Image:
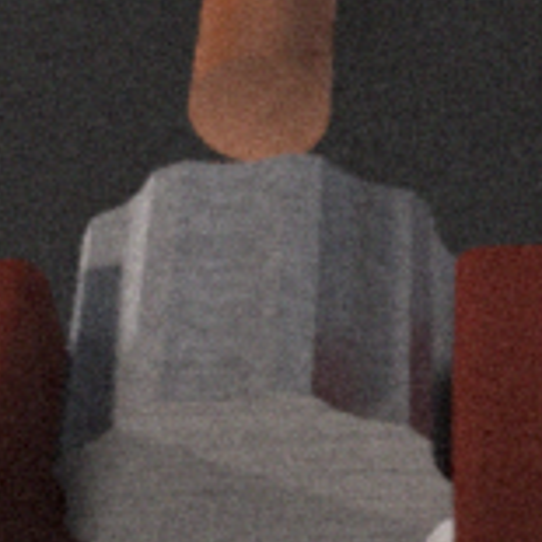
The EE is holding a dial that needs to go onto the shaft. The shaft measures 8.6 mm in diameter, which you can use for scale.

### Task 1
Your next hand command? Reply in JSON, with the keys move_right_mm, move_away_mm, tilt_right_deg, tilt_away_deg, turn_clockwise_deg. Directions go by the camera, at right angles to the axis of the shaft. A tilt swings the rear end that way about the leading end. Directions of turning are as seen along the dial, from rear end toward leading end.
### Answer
{"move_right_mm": -1.7, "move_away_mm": 0.0, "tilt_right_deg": -1, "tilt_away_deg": -10, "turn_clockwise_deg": 0}
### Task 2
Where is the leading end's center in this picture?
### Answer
(273, 264)
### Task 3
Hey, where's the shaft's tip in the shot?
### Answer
(259, 110)
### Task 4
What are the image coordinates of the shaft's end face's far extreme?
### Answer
(254, 162)
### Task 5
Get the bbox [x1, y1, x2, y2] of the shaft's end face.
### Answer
[188, 56, 329, 162]
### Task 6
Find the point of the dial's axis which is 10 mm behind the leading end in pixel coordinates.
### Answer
(263, 419)
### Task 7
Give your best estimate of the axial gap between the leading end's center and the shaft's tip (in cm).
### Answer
1.30 cm
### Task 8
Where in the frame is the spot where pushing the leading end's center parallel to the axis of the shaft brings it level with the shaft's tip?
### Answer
(286, 113)
